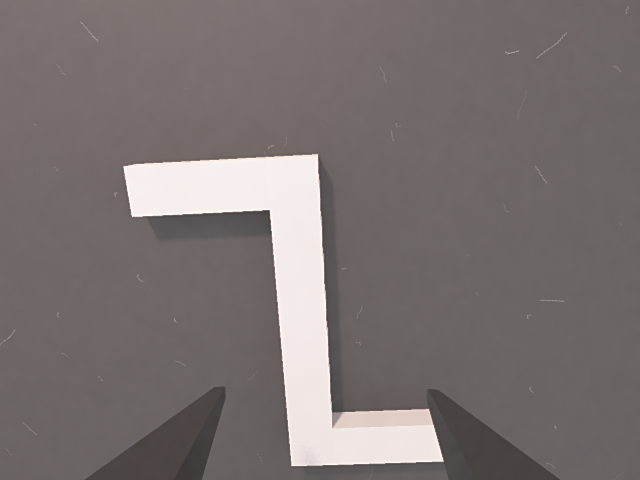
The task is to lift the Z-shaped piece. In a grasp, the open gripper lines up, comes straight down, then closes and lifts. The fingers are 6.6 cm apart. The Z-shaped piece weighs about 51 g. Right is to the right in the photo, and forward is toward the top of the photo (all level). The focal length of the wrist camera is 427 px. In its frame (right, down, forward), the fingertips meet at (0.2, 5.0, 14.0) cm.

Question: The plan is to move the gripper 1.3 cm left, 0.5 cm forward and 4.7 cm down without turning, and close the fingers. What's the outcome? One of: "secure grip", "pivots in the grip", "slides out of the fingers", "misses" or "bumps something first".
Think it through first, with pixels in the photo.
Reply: Open fingertips: (220, 316) and (373, 317)
Their height above the table: 0.8 cm
Way in: clear.
The fingers overlap it by 0.3 cm from their tips.
Width at the pads: 1.9 cm
Once gripped, the pads press on it head-on.
Weight: about 51 g
Center of mass: (303, 321), 0.3 cm horizontally from the middle of where it's gripped
The pads can hold that.
Answer: secure grip

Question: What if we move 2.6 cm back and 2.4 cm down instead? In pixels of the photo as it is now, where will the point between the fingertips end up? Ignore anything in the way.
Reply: (325, 414)
